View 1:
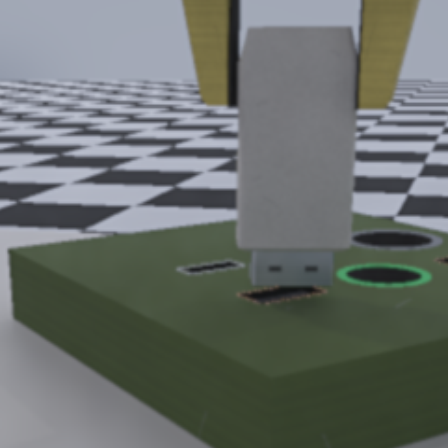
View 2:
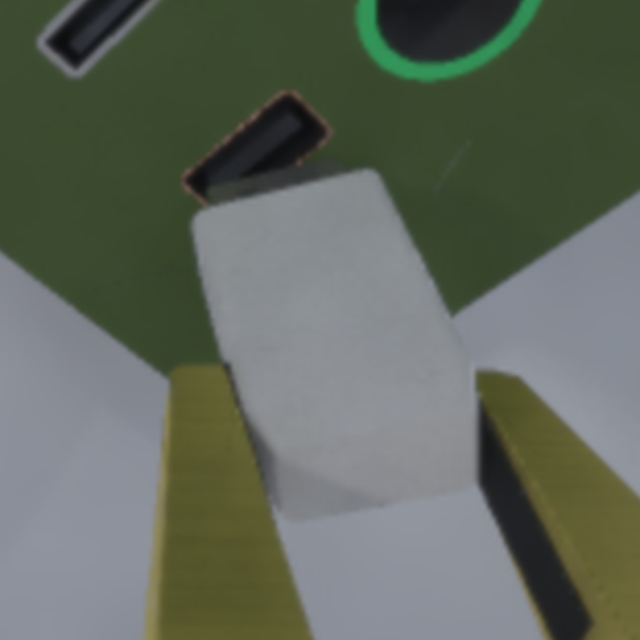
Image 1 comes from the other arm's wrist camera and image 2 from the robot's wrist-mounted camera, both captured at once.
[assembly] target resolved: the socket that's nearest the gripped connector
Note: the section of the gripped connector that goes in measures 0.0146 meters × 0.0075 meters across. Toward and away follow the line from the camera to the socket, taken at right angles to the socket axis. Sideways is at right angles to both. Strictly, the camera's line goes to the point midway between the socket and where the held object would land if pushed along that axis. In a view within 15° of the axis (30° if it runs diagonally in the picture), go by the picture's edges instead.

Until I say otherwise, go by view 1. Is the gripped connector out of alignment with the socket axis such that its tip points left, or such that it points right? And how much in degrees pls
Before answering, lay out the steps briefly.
Tip at (290,281)
30 mm back along its center line: (296,111)
If it were straight, that would be at (294,111)
The difference has a component of 1.8 px right
At about 5.83 px/mm, that's 1.8 / 5.83 = 0.3 mm
Its tail end leans asin(0.3 / 30) = 1° that way, so its tip points left
So: 1 degree left
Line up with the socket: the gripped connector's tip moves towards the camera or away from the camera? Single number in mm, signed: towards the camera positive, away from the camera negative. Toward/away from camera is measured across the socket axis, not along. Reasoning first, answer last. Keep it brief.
View 1: tip at (290,281), socket at (282,293)
View 2: tip at (275,198), socket at (255,157)
Let g be the gap along the axis, d the offset away from view 1's camera, and s the offset to the right in view 1
s ≈ 1.6 mm
In view 1 it looks 2.1 mm out along the axis: 0.97 g + 0.26 d = 2.1
In view 2 it looks 5.1 mm out along the axis: 0.55 g - 0.81 d + 0.2 s = 5.1
Solving: g = 3.2 mm, d = -3.7 mm
So: -3.7
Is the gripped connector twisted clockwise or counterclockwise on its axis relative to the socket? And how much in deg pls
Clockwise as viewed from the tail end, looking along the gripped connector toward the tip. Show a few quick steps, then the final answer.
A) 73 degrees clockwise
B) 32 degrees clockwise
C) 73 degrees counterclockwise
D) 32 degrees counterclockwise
Across its tip, its midline runs from (250,281) to (331,281)
Matched to the socket, that would run from (258,286) to (322,276)
So it's rolled about 32° clockwise
So: B
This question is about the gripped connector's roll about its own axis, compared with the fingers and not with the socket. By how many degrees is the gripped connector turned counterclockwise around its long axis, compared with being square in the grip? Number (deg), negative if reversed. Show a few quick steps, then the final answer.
Across its tip, its midline runs from (250,281) to (331,281)
Square in the fingers, that would run from (252,278) to (330,284)
So it's rolled about 18° counterclockwise
So: +18
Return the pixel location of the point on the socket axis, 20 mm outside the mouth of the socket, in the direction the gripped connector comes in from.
(284,185)
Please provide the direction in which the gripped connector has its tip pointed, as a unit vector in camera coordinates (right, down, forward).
[0.00, 0.95, 0.31]
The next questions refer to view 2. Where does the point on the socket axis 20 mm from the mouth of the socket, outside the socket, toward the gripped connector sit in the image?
(290,260)
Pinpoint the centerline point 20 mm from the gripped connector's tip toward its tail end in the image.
(314,304)
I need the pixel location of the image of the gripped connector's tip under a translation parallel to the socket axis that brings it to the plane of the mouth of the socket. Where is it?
(270,183)
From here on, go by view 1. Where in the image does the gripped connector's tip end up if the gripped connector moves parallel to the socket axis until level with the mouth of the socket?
(290,298)
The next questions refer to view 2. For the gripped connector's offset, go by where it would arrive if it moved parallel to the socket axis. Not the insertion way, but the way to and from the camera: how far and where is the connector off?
4.1 mm too far from the camera
